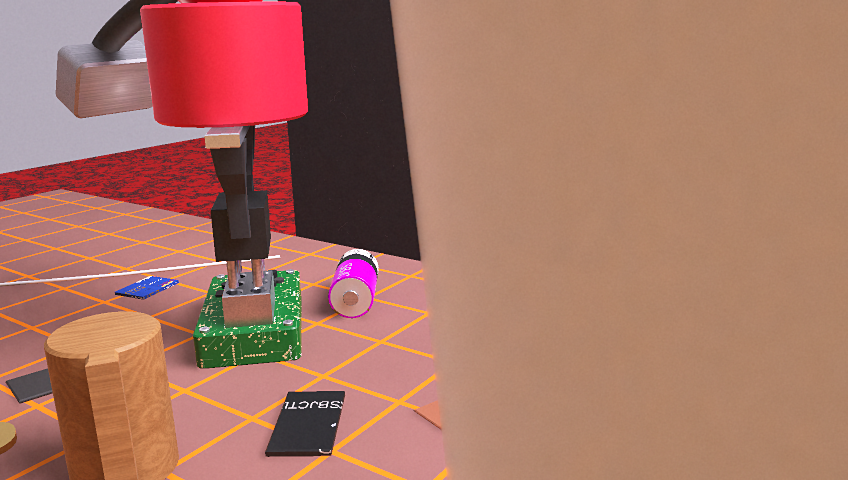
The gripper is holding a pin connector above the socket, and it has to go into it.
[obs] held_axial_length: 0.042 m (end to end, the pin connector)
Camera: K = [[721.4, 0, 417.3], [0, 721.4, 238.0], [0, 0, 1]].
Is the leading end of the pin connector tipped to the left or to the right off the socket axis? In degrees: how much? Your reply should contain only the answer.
0 degrees
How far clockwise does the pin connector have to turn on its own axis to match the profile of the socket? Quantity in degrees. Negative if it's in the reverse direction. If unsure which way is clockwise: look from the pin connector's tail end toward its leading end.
0
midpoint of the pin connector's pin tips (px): [247, 278]
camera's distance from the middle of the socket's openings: 38.6 cm
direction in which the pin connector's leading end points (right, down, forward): [0.02, 0.96, 0.29]
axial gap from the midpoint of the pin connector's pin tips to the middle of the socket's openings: 2.6 mm
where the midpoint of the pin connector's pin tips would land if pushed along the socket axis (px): [248, 282]
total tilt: 0 degrees
